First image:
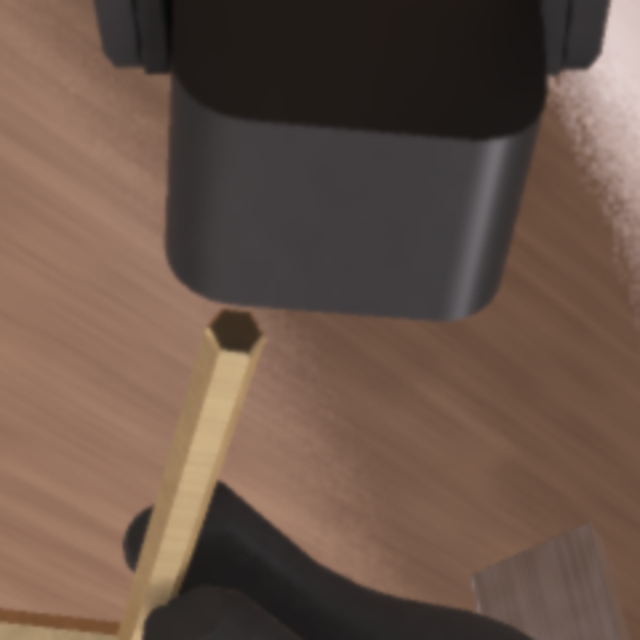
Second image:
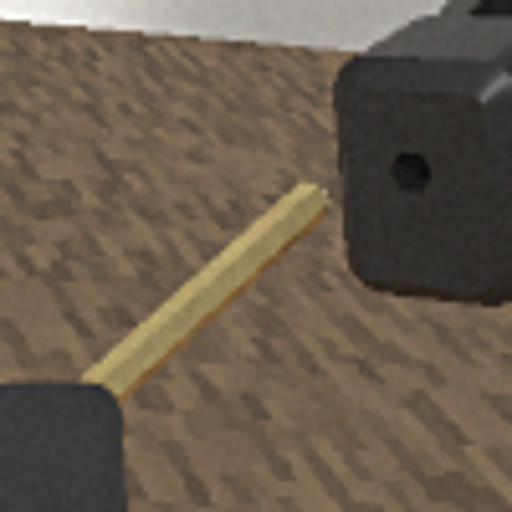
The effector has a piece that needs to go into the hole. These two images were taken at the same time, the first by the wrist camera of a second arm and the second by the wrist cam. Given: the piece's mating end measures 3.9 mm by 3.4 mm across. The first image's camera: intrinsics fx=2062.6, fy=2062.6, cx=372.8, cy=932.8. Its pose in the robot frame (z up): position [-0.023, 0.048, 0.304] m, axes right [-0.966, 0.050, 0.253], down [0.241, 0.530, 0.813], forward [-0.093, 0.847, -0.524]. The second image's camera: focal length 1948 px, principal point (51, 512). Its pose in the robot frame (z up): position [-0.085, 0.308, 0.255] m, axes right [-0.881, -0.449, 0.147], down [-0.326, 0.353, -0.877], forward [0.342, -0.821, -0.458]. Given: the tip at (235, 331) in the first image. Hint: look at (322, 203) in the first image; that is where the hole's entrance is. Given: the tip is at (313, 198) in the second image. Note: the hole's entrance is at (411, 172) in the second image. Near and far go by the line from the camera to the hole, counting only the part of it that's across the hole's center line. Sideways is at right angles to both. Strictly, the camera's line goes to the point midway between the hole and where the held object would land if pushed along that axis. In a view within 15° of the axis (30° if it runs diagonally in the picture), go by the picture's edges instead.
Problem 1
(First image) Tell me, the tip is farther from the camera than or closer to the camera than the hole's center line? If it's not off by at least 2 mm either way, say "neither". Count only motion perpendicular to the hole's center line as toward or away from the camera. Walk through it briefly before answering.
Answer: The first image: tip at (235, 331), hole at (322, 203)
The second image: tip at (313, 198), hole at (411, 172)
Let g be the gap along the axis, d the offset away from the first image's camera, and s the offset to the right in the first image
s ≈ -4.4 mm
In the first image it looks 8.5 mm out along the axis: 0.69 g - 0.72 d - 0.02 s = 8.5
In the second image it looks 8.5 mm out along the axis: 0.55 g + 0.45 d - 0.7 s = 8.5
Solving: g = 10.9 mm, d = -1.3 mm
Final answer: neither
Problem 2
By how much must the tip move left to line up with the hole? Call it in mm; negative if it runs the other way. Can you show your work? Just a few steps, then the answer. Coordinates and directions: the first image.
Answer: Tip at (235, 331), hole at (322, 203)
Gap along the axis ≈ 10.8 mm
Pushed straight in, it lands at (246, 208)
Its miss has a component of 74.5 px left
Scale that way ≈ 16.89 px/mm
Offset = 74.5 / 16.89 = 4.4 mm
Final answer: -4.4
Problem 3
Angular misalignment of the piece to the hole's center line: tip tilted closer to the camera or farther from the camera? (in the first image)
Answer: closer
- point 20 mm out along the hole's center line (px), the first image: (293, 416)
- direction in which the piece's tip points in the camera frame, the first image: [0.22, -0.23, -0.95]
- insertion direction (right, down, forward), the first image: [0.12, -0.41, -0.91]
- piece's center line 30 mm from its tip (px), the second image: (117, 376)
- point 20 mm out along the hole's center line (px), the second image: (309, 248)
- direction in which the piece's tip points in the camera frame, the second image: [0.62, -0.58, 0.52]
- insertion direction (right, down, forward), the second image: [0.58, -0.45, 0.68]
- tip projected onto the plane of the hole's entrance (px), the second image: (368, 159)
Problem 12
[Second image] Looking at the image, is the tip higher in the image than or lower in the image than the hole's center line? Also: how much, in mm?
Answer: higher, 3.4 mm
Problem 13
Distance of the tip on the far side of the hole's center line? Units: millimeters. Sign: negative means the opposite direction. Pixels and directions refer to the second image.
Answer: +3.1
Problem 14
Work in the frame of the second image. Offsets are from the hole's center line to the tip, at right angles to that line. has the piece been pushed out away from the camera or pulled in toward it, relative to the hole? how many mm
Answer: pushed out away from the camera, 3.1 mm
